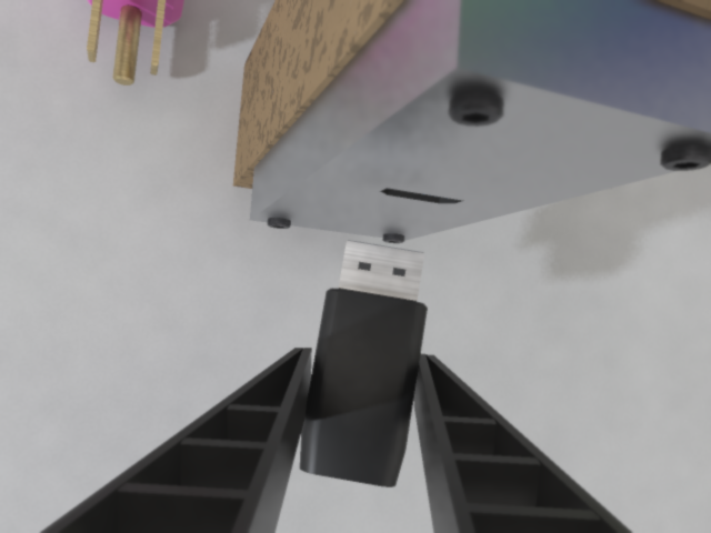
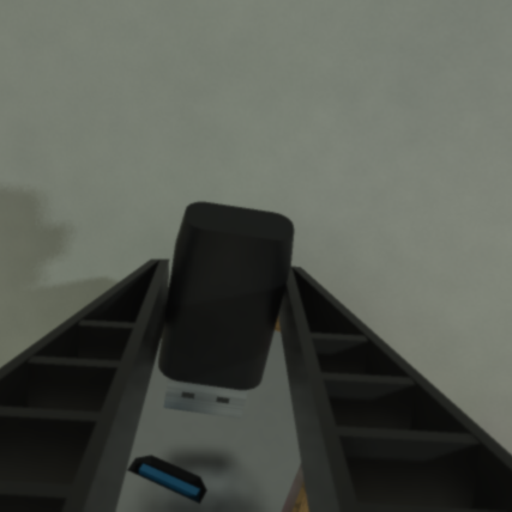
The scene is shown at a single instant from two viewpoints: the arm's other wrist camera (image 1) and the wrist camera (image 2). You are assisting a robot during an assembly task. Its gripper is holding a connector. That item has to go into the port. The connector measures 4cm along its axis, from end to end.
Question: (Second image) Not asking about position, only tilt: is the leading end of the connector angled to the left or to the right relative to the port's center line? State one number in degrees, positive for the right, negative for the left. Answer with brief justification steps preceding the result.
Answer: Leading end at (202, 404)
30 mm back along its center line: (228, 274)
If it were straight, that would be at (211, 268)
The difference has a component of 17.7 px to the right
At about 6.25 px/mm, that's 17.7 / 6.25 = 2.8 mm
Its tail end leans asin(2.8 / 30) = 5° that way, so its leading end points to the left
=> -5

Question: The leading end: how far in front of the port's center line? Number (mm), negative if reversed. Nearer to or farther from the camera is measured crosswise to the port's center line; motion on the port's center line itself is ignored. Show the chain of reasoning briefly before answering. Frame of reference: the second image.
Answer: The second image: leading end at (202, 404), port at (169, 475)
The first image: leading end at (385, 247), port at (419, 197)
Let g be the gap along the axis, d the offset away from the second image's camera, and s the offset to the right in the second image
s ≈ 5.4 mm
In the second image it looks 11.8 mm out along the axis: 0.61 g + 0.79 d - 0.03 s = 11.8
In the first image it looks 9.4 mm out along the axis: 0.97 g + 0.23 d - 0.01 s = 9.4
Solving: g = 7.5 mm, d = 9.3 mm
=> -9.3

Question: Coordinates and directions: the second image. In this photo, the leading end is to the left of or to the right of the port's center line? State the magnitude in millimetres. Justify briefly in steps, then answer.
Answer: Leading end at (202, 404), port at (169, 475)
Gap along the axis ≈ 7.6 mm
Pushed straight in, it lands at (201, 433)
Its miss has a component of 29.9 px to the right
Scale that way ≈ 5.55 px/mm
Offset = 29.9 / 5.55 = 5.4 mm
=> Right, 5.4 mm

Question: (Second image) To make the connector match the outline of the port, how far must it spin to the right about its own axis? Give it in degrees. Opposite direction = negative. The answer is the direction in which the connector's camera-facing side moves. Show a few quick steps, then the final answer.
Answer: Across its leading end, its midline runs from (164, 398) to (240, 409)
Matched to the port, that would run from (169, 388) to (237, 421)
So it's rolled about 22° to the right
=> -22

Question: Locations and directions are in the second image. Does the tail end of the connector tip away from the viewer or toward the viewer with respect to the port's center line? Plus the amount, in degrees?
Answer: Toward, 2 degrees

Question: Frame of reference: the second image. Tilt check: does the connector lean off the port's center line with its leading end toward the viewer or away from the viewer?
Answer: Away

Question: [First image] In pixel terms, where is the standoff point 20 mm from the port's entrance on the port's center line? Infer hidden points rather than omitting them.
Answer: (412, 317)

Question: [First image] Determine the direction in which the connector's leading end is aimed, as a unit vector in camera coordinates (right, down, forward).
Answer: [0.17, -0.98, 0.14]

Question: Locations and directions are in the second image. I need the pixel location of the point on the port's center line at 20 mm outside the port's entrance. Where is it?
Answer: (171, 391)

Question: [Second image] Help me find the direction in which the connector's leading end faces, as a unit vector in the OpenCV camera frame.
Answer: [-0.15, 0.87, 0.48]

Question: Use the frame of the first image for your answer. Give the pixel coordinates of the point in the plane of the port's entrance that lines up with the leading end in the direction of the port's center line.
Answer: (388, 206)

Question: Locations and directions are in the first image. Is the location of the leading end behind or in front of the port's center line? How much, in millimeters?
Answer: Behind, 9.2 mm
